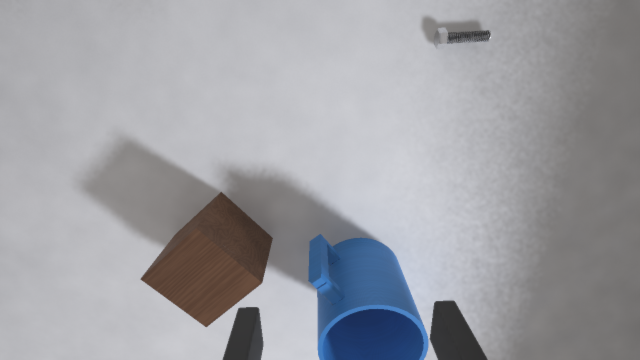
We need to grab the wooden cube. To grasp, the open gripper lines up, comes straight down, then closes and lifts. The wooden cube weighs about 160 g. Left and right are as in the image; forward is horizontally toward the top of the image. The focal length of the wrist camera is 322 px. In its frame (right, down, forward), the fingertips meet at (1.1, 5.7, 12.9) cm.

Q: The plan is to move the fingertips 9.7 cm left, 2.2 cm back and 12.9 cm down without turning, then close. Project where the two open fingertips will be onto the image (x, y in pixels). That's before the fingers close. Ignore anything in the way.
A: (166, 220) and (252, 217)

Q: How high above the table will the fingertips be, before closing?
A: 3.3 cm

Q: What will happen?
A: It slips out as the fingers close.

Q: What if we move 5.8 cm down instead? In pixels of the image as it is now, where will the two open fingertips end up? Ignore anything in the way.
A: (277, 245) and (396, 241)

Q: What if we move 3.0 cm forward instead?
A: (256, 262) and (441, 256)
